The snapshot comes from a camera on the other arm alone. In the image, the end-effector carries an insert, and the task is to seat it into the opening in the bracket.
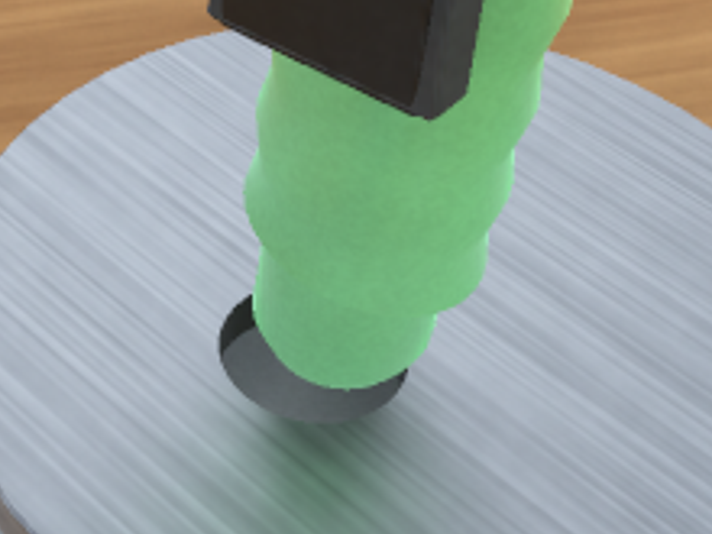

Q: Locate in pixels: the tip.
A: (338, 329)

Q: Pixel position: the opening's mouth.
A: (313, 349)

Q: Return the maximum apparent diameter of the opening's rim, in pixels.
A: 192 px

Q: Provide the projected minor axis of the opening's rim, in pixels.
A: 139 px

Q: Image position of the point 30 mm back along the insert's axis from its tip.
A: (385, 130)

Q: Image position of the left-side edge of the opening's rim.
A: (219, 333)

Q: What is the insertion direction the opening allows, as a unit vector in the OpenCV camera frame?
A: [-0.07, 0.74, 0.67]

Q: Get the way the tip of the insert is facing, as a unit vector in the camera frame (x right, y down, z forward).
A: [-0.09, 0.67, 0.74]

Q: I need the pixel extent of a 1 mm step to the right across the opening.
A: 9.3

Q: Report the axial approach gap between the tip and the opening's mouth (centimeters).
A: 0.55 cm

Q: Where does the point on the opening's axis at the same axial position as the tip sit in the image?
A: (319, 313)

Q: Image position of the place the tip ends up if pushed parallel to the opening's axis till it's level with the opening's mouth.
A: (332, 364)

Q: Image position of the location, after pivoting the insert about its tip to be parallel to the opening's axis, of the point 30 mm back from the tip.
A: (375, 107)

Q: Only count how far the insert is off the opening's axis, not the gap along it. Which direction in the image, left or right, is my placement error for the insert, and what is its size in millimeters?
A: Right, 2.3 mm

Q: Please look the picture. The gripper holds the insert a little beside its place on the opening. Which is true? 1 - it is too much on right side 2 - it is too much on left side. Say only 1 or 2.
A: 1

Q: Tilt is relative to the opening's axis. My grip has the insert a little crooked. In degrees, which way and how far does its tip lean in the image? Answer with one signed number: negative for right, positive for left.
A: 2°

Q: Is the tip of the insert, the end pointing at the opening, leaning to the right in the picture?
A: No

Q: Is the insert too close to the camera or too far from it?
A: Too close

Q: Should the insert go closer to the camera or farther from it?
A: Farther

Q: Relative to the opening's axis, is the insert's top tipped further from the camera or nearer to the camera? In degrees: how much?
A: nearer, 6°

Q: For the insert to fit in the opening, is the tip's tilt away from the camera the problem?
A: Yes
